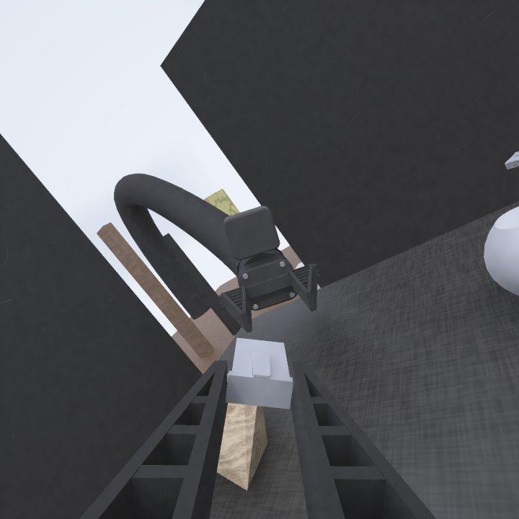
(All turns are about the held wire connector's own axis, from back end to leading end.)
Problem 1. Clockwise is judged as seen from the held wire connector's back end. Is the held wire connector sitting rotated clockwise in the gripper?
yes
